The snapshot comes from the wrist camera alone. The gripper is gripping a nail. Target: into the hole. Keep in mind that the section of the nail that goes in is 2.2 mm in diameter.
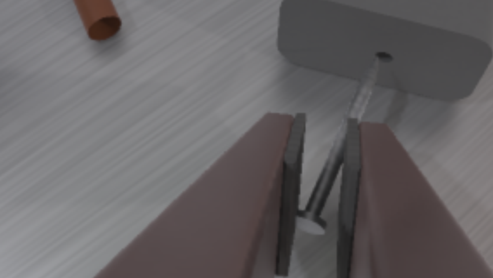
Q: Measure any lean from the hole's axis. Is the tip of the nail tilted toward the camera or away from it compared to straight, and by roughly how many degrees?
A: Away from the camera, 1.9°

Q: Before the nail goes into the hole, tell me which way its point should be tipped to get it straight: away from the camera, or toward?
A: Toward

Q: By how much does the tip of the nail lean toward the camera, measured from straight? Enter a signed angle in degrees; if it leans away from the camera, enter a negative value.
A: -1.9°

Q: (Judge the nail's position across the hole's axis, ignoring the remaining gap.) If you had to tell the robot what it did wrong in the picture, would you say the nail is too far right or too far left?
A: I'd say it's too far left.

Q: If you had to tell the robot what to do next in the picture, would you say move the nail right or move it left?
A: I'd say move it right.

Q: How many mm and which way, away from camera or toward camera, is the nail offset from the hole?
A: 2 mm toward the camera.

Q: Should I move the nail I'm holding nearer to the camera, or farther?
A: I should move it farther.

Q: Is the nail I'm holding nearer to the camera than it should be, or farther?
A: It's nearer than it should be.

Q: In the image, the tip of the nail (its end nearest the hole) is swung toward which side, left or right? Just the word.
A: right
